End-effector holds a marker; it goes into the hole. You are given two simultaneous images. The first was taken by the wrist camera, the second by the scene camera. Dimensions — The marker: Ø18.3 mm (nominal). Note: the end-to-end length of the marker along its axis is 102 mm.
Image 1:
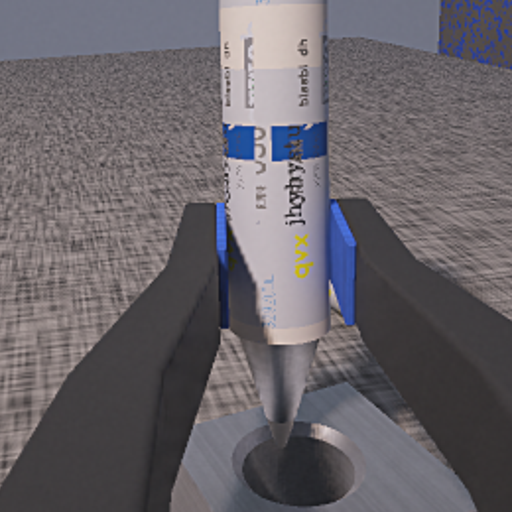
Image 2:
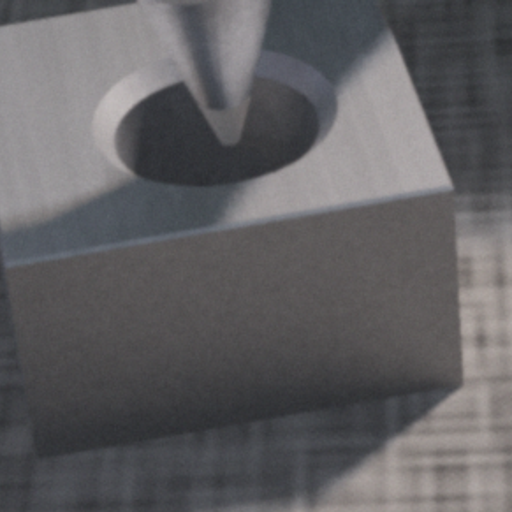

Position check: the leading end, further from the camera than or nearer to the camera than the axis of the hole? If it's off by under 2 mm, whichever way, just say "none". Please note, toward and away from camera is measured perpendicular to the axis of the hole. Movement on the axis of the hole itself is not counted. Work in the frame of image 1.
Further
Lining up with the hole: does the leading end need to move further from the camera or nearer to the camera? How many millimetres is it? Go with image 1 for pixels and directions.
Nearer, 3.9 mm
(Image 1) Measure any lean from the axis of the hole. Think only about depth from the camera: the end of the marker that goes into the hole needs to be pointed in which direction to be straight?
Away from the camera
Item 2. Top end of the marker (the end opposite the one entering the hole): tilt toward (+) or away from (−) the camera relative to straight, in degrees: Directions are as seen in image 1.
-6°
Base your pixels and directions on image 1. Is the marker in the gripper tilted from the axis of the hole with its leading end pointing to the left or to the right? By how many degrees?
0°
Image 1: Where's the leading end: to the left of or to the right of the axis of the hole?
Left
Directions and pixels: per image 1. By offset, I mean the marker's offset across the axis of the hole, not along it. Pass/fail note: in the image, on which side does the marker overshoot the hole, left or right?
Left
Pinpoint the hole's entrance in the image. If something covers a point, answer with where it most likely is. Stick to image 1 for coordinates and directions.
(298, 460)
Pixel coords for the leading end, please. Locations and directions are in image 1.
(281, 445)
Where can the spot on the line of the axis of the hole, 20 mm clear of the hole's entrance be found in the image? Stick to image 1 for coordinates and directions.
(297, 360)
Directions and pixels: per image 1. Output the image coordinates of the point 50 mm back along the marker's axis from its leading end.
(276, 179)
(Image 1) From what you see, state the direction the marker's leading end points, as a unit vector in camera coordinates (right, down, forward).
[0.04, 0.99, 0.15]
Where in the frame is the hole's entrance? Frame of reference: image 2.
(214, 115)
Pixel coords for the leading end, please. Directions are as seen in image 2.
(230, 139)
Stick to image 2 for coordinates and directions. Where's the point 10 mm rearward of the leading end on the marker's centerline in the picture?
(217, 57)
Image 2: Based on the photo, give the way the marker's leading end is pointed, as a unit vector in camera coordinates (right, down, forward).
[0.16, 0.69, 0.70]
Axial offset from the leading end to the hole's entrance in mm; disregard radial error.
0.2 mm
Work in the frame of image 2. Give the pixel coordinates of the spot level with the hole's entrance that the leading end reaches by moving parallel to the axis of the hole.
(230, 141)
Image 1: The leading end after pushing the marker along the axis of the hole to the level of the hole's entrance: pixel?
(281, 446)
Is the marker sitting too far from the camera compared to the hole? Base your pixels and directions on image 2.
No
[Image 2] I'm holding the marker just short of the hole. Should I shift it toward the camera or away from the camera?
I should shift it away from the camera.
